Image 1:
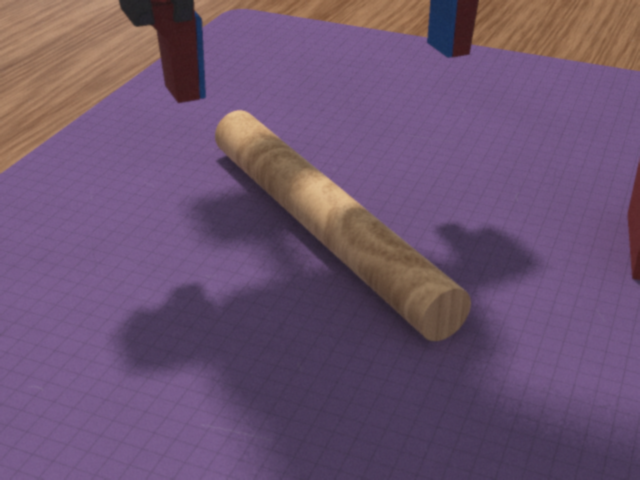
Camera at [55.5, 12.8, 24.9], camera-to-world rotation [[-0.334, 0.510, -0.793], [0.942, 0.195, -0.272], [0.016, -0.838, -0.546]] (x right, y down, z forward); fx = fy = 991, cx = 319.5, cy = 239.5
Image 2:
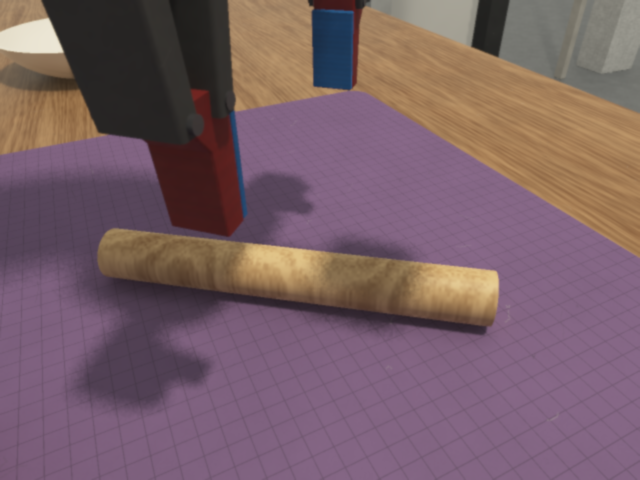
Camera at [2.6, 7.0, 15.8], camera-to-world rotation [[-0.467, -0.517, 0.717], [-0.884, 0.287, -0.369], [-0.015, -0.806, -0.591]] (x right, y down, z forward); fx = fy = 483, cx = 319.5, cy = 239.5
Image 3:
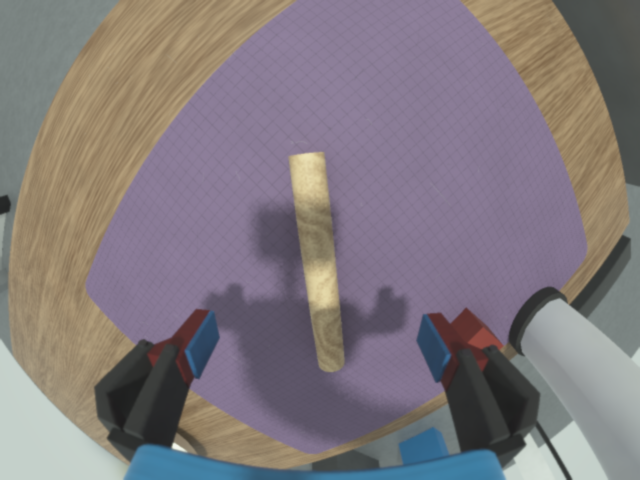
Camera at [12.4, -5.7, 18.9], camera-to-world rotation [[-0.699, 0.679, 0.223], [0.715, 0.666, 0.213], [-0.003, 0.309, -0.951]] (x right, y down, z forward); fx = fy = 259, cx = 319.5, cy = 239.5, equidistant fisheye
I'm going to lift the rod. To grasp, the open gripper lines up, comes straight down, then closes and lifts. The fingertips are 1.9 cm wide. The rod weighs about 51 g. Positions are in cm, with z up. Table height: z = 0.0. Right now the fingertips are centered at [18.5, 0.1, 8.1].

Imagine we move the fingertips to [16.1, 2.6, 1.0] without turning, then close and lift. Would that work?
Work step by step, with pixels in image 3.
Open fingertips: [292, 272] and [429, 272]
Their height above the table: 1.0 cm
Way in: clear.
The fingers overlap it by 1.4 cm from their tips.
Width at the pads: 2.4 cm
Once gripped, the pads press on it head-on.
Weight: about 51 g
Center of mass: [321, 277], 0.3 cm horizontally from the middle of where it's gripped
The pads can hold that.
Answer: Yes.
